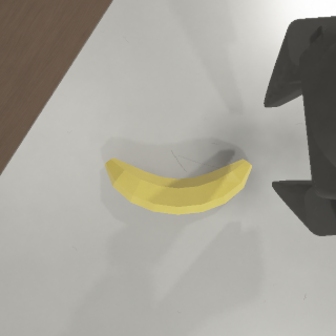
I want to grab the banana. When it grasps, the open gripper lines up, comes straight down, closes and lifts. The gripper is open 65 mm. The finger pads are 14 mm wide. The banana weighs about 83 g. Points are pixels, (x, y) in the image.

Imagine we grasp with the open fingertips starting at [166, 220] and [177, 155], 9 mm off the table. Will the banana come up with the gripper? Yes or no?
Yes
